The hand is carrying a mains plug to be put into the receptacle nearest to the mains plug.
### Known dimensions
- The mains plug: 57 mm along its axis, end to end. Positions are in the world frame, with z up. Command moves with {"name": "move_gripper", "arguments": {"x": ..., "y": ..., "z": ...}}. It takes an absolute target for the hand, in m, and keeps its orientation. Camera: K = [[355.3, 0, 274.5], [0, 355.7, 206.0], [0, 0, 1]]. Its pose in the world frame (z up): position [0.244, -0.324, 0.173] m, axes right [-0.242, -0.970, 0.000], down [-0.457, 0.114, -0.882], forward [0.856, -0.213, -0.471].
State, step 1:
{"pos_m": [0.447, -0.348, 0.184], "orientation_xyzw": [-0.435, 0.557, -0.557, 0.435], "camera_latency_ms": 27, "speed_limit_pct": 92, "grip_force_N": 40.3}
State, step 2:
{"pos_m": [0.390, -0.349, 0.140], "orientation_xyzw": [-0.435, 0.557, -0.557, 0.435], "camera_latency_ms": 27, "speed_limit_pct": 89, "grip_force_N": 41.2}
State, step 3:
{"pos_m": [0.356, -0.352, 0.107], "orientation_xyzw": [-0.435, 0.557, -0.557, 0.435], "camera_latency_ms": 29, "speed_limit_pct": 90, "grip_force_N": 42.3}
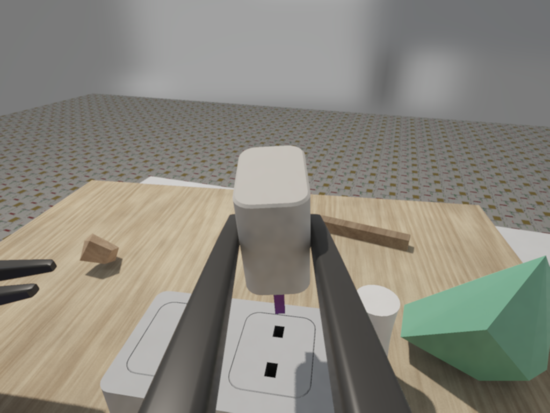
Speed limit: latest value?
90%

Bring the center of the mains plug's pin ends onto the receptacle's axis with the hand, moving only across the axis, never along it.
{"name": "move_gripper", "arguments": {"x": 0.356, "y": -0.350, "z": 0.107}}
